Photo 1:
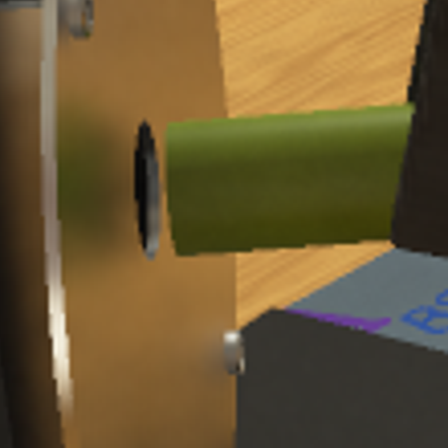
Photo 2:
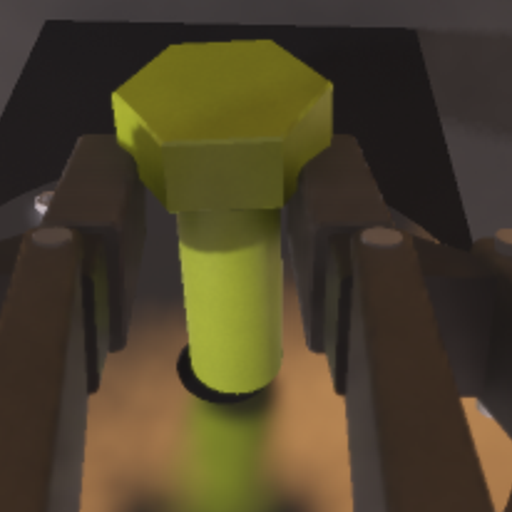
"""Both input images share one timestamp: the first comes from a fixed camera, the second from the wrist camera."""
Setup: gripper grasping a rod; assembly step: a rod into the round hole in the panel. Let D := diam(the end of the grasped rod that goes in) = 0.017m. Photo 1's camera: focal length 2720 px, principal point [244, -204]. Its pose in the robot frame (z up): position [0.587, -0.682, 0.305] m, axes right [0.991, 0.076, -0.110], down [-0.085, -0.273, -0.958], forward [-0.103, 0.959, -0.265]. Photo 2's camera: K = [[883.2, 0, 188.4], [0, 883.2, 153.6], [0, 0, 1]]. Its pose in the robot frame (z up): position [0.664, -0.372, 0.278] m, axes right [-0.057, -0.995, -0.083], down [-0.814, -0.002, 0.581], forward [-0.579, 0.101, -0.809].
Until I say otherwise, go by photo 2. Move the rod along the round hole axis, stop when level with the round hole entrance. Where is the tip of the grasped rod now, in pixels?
[236, 370]
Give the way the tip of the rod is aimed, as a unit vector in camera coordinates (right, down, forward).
[0.07, 0.81, 0.58]
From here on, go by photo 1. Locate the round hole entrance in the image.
[147, 190]
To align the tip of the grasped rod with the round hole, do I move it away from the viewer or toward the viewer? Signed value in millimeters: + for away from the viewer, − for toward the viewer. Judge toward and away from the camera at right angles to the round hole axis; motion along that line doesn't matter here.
2.6
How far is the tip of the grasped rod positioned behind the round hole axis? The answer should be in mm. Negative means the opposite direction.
-2.6
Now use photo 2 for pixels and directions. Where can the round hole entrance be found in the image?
[223, 365]
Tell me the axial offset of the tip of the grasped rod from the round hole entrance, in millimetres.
3.9 mm
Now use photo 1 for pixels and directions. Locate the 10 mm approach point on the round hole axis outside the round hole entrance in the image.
[224, 186]
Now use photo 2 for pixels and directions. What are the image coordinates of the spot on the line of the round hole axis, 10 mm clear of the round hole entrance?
[224, 328]
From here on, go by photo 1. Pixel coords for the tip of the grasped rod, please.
[174, 189]
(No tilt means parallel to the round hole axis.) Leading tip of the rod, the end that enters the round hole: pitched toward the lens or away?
Toward the lens
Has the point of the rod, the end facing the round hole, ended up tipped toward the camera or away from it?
Toward the camera
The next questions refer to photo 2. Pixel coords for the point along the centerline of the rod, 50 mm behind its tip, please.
[223, 133]
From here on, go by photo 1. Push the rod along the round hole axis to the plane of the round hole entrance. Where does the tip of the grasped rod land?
[144, 191]
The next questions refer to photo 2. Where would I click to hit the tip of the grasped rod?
[236, 356]
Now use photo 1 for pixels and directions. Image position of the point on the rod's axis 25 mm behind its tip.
[370, 174]
